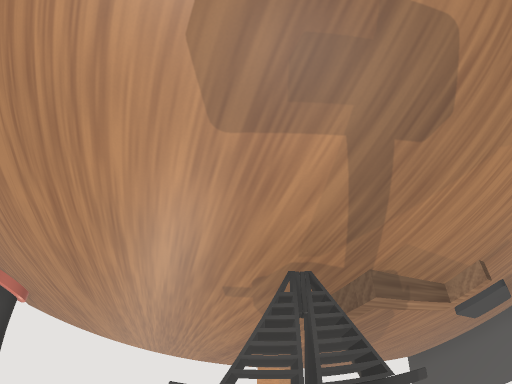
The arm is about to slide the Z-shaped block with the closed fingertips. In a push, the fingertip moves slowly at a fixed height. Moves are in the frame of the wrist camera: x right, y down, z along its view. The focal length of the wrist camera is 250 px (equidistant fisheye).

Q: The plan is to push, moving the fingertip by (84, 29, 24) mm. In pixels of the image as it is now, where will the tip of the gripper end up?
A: (403, 292)

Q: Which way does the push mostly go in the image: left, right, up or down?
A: right

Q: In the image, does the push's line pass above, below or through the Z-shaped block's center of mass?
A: Through it

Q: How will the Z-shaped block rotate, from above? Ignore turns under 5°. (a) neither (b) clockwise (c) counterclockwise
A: a

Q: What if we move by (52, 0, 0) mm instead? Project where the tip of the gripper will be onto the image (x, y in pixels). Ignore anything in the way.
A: (386, 268)
